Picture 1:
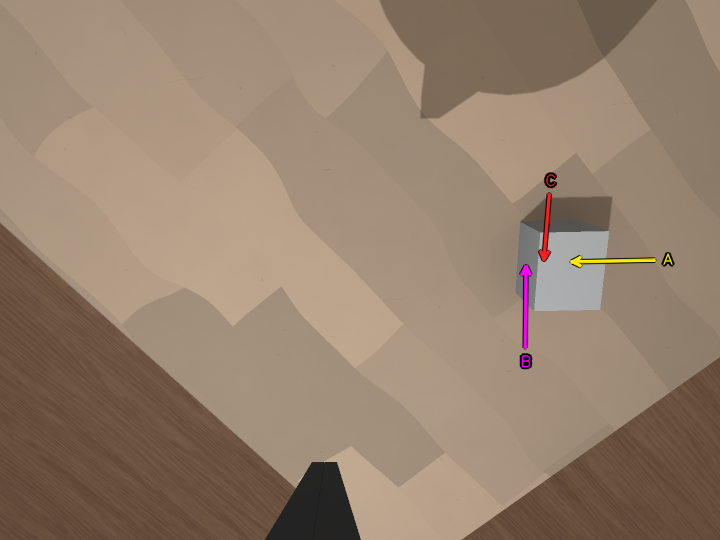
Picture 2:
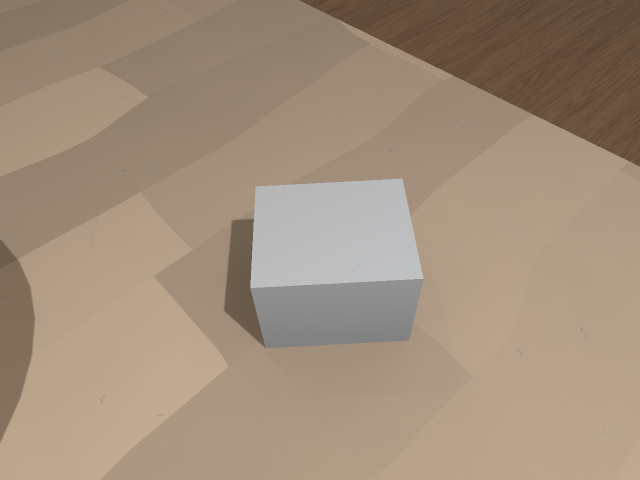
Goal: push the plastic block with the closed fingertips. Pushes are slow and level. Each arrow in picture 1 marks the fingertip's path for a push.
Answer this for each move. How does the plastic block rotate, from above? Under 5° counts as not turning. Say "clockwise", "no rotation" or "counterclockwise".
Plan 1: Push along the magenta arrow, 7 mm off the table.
clockwise
